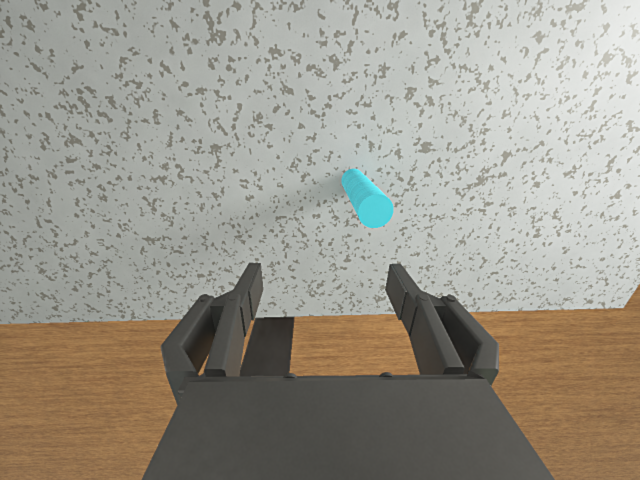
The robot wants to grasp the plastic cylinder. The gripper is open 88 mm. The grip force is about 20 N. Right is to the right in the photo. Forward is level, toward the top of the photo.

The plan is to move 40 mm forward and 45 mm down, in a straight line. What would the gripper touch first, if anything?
The plastic cylinder

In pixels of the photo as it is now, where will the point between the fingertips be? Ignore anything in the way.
[322, 203]

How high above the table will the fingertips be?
91 mm
